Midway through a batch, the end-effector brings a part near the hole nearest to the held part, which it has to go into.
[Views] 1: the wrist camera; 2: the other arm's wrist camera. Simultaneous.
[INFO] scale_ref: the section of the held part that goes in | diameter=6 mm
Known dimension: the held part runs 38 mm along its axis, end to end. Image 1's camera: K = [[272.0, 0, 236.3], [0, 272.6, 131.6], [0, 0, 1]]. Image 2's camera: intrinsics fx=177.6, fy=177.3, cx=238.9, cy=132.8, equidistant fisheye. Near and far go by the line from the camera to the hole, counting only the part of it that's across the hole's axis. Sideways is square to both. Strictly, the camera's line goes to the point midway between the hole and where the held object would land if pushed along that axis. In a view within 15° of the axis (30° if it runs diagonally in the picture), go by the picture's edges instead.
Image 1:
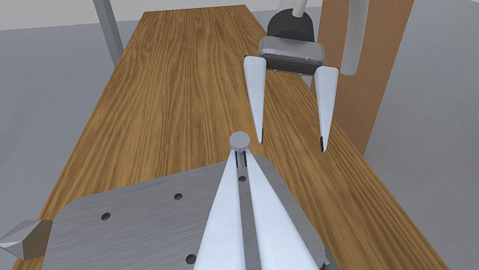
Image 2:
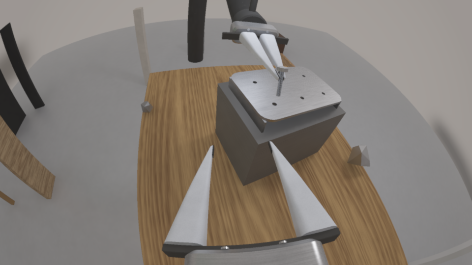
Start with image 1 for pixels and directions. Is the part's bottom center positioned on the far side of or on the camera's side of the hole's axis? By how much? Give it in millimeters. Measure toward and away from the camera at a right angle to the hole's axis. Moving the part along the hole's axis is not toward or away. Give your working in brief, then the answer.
Image 1: bottom at (240, 166), hole at (242, 178)
Image 2: bottom at (278, 95), hole at (274, 104)
Let g be the gap along the axis, d the offset away from image 1's camera, and s the offset to the right in image 1
s ≈ -1.3 mm
In image 1 it looks 9.6 mm out along the axis: 0.69 g + 0.73 d = 9.6
In image 2 it looks 11.8 mm out along the axis: 0.8 g - 0.53 d - 0.29 s = 11.8
Solving: g = 14.1 mm, d = -0.2 mm
So: camera's side, 0.2 mm

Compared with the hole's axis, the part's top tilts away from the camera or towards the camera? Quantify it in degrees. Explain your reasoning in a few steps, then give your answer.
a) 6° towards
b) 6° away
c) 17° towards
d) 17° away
Bottom at (240, 166)
30 mm back along its center line: (239, 146)
If it were straight, that would be at (239, 136)
The difference has a component of 7.8 px towards the camera
At about 0.88 px/mm, that's 7.8 / 0.88 = 8.9 mm
Its top leans asin(8.9 / 30) = 17° that way, so its bottom points away from the camera
So: c
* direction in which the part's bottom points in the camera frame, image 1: [0.02, 0.59, 0.81]
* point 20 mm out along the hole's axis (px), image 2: (278, 92)
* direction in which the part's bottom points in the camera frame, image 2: [-0.07, 0.84, 0.54]
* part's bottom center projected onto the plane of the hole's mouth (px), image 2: (275, 104)
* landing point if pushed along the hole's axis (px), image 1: (240, 179)
